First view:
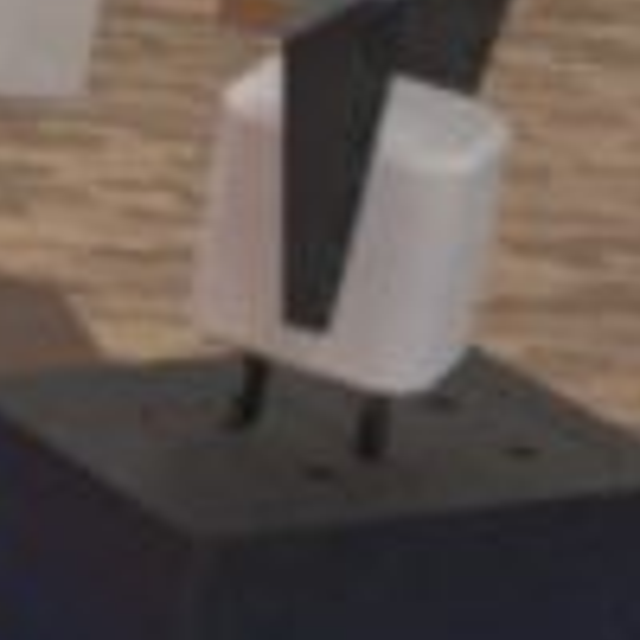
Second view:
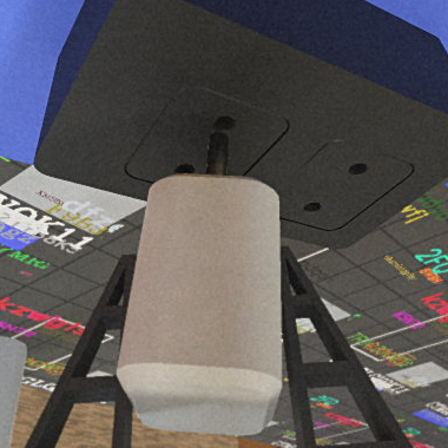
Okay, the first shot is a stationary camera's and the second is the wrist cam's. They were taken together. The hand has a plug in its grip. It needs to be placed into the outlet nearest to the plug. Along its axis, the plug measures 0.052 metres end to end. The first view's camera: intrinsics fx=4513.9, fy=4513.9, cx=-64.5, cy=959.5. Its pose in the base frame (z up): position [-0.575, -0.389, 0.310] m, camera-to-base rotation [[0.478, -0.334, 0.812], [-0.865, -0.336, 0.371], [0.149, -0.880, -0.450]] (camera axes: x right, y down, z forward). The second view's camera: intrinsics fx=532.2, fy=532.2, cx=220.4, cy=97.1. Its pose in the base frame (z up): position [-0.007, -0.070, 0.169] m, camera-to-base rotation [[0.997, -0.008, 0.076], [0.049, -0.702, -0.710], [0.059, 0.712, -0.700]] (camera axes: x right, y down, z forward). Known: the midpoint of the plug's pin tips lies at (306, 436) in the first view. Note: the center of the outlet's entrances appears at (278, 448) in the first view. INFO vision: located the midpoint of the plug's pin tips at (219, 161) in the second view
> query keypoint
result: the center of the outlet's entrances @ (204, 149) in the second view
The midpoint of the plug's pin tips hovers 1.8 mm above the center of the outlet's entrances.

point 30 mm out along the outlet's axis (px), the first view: (317, 250)
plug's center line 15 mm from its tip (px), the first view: (324, 342)
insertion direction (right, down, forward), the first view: [-0.15, 0.88, 0.45]
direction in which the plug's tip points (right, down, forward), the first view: [-0.12, 0.82, 0.56]
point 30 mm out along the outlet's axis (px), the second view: (210, 269)
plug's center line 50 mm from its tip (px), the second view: (200, 399)
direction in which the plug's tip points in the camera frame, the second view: [0.06, -0.73, 0.68]
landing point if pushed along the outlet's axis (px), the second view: (218, 155)
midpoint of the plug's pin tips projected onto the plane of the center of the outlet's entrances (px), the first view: (304, 448)
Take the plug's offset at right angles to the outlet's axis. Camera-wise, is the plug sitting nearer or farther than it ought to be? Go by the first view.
farther
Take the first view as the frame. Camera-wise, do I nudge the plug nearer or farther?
nearer
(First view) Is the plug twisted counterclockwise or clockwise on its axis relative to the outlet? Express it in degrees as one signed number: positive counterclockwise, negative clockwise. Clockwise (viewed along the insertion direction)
+30
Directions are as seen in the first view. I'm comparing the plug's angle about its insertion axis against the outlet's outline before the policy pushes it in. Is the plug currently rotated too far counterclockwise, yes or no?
Yes.
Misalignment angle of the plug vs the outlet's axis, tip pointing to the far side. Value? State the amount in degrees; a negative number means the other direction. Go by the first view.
+7
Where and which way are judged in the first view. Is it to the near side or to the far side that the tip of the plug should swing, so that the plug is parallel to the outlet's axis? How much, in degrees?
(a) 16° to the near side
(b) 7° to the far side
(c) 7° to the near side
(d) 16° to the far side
c
